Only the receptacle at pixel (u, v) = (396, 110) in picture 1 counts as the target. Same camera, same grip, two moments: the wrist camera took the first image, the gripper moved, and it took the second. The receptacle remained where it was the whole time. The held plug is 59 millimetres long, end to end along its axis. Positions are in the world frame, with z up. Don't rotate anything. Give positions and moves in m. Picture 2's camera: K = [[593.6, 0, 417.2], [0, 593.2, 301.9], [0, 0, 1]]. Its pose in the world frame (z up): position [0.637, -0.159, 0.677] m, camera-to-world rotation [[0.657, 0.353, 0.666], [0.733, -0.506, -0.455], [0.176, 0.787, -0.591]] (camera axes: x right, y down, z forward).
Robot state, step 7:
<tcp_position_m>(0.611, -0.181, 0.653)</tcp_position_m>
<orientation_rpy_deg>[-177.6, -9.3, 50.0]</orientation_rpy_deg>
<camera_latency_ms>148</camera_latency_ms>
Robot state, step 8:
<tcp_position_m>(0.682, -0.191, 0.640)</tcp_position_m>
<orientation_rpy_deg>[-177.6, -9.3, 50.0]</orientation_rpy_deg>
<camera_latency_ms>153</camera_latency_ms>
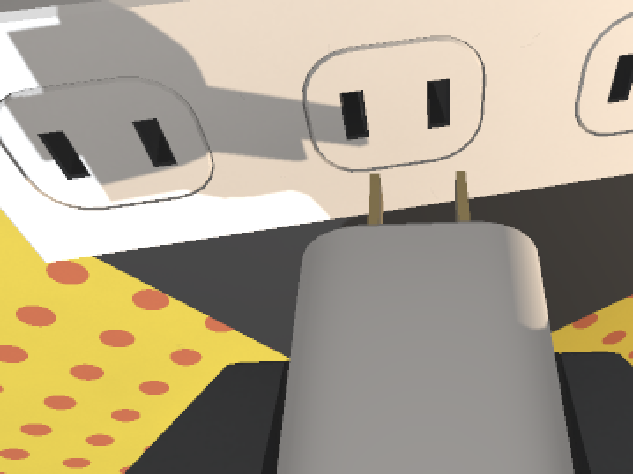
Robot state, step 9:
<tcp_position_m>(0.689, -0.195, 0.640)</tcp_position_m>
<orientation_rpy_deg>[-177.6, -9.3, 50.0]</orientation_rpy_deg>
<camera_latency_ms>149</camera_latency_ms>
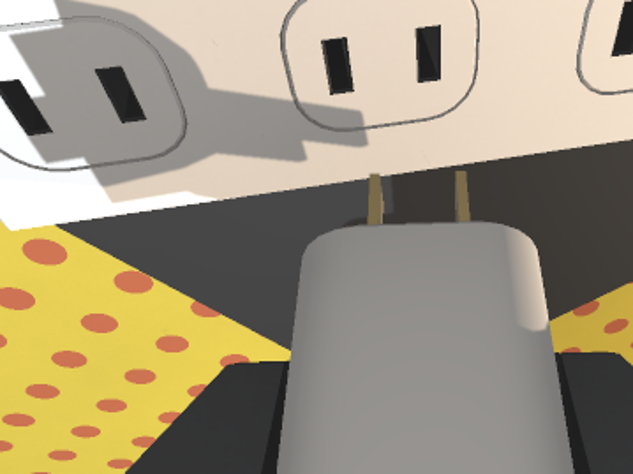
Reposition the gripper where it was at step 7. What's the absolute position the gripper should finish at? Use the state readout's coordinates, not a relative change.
(0.611, -0.181, 0.653)
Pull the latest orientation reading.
[-177.6, -9.3, 50.0]
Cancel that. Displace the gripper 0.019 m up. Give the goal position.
(0.689, -0.195, 0.659)
